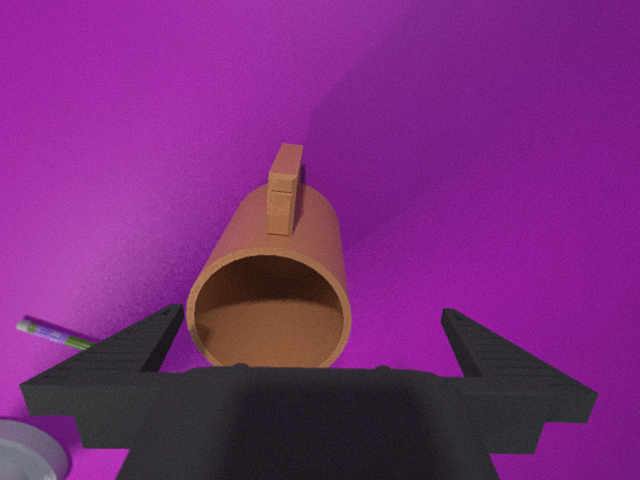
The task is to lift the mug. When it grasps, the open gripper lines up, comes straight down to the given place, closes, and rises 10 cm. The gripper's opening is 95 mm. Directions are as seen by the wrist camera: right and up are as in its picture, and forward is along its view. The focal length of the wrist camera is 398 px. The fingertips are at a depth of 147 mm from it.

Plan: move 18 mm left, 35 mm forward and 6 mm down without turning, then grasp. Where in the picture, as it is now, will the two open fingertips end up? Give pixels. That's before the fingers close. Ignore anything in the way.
(171, 309) and (380, 313)

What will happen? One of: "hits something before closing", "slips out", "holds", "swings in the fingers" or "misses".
holds

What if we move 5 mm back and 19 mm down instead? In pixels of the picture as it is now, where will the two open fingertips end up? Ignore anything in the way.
(178, 366) and (446, 370)

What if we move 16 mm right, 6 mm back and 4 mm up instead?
(223, 301) and (492, 306)

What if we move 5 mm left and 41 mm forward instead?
(203, 295) and (404, 298)

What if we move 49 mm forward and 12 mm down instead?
(217, 317) and (411, 320)

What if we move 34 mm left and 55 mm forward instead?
(153, 291) and (341, 294)

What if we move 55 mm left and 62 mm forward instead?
(120, 289) and (301, 292)

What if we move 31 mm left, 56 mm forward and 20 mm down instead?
(159, 330) and (346, 333)

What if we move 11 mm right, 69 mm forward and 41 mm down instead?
(247, 364) and (423, 367)
